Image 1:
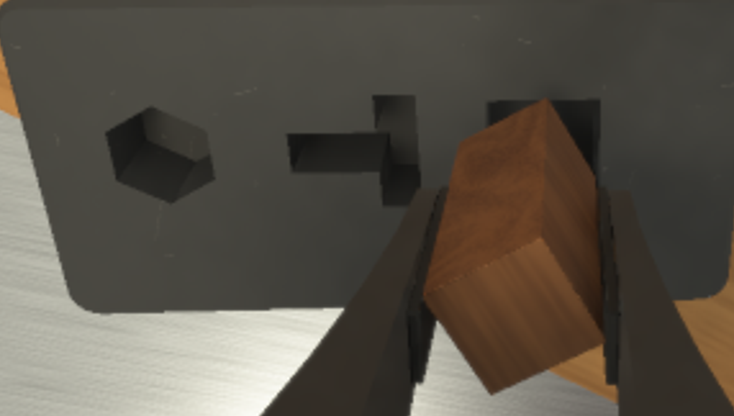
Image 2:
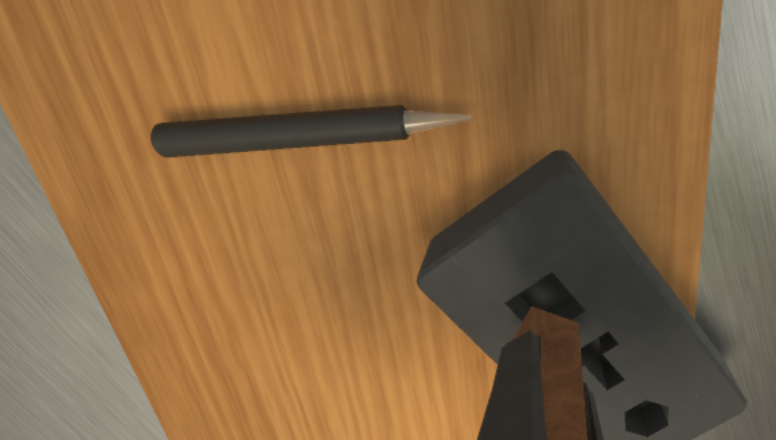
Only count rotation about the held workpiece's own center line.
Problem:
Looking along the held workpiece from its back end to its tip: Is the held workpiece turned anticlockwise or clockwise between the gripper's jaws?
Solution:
anticlockwise
